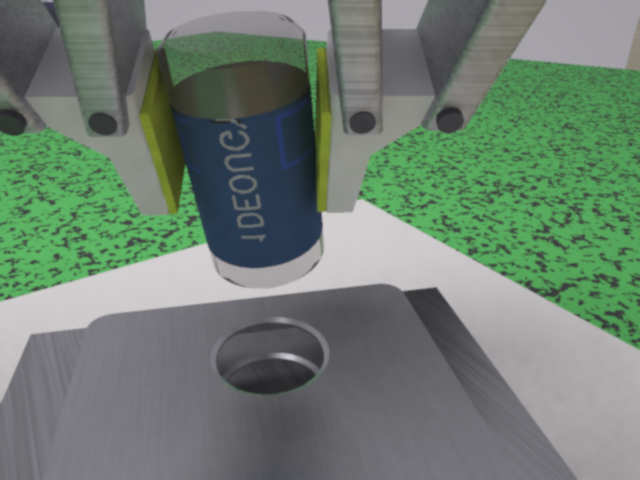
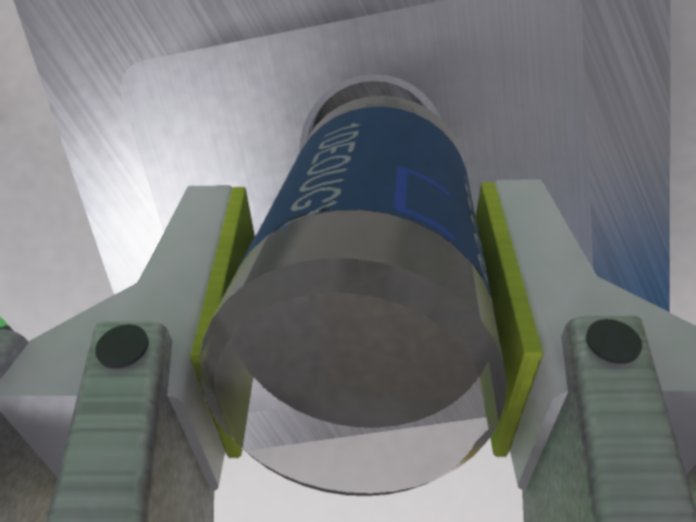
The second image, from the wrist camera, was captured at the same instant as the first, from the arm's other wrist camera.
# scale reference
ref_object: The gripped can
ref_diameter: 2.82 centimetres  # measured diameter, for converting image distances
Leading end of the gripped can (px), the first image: [269, 255]
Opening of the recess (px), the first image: [270, 352]
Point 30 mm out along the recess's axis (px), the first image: [265, 259]
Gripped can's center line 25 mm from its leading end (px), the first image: [254, 169]
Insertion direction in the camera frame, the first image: [-0.01, 0.88, 0.47]
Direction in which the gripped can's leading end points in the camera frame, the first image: [0.07, 0.78, 0.63]
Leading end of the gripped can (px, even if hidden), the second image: [381, 175]
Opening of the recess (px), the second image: [373, 151]
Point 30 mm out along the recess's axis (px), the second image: [376, 178]
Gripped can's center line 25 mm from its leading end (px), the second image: [371, 244]
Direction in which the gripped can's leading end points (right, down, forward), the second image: [0.11, -0.50, 0.86]
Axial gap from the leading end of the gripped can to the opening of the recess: 30.8 mm
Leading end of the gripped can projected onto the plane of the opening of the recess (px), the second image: [377, 148]
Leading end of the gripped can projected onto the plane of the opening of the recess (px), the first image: [273, 350]
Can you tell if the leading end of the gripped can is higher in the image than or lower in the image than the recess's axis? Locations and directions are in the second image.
Higher
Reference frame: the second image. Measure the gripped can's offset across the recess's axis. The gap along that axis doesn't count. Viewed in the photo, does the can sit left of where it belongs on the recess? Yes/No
No
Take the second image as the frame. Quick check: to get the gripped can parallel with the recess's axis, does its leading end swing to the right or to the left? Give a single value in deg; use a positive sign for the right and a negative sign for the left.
-5
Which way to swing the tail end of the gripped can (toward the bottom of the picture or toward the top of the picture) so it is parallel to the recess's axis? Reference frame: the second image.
Up
